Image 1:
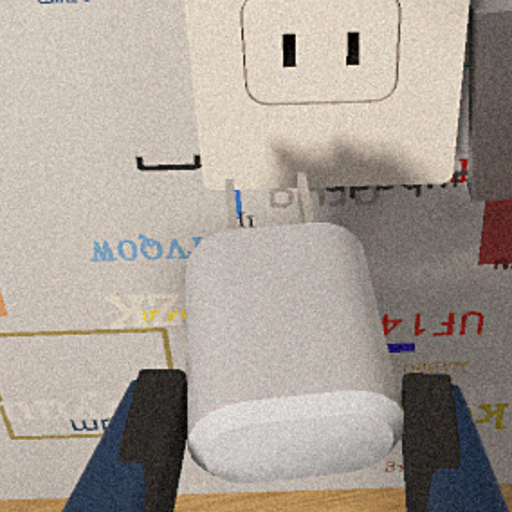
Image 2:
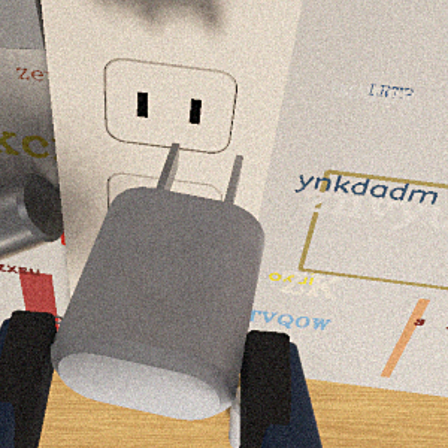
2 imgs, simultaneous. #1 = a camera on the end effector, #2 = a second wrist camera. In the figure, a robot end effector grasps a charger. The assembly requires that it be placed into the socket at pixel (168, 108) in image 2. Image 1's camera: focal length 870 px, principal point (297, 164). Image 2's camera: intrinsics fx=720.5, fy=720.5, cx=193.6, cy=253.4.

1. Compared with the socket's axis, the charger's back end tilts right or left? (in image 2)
Left
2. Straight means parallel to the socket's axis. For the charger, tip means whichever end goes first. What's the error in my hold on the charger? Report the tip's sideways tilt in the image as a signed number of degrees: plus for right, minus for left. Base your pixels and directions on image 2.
5°
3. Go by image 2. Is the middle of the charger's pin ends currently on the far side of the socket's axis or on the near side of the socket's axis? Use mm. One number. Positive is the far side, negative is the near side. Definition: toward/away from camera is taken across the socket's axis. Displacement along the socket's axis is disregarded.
-13
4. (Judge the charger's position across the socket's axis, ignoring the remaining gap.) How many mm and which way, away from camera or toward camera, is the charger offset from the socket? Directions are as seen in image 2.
13 mm toward the camera.
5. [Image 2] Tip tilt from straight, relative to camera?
2° away from the camera.
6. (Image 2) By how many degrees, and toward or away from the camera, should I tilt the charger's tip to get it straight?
2 degrees, toward the camera.
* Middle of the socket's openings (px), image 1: (321, 49)
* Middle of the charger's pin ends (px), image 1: (265, 188)
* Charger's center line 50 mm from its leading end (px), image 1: (296, 423)
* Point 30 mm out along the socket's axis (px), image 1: (327, 131)
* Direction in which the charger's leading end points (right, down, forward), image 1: [-0.11, -0.60, 0.79]
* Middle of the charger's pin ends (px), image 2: (206, 160)
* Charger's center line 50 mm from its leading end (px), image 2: (144, 365)
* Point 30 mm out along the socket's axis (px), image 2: (149, 196)
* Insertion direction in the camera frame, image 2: [0.11, -0.75, 0.65]
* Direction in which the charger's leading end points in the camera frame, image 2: [0.20, -0.71, 0.68]
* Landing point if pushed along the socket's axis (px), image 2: (220, 72)
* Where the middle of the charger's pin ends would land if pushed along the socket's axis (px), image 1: (267, 102)
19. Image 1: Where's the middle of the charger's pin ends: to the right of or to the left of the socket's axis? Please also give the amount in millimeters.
Left, 11 mm
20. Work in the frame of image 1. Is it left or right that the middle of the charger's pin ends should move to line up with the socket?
Right
